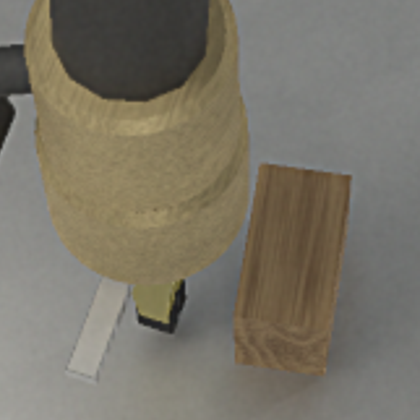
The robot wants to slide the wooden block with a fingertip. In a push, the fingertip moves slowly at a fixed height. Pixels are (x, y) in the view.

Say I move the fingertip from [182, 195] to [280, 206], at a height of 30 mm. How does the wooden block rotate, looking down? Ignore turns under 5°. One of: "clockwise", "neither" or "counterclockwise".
clockwise
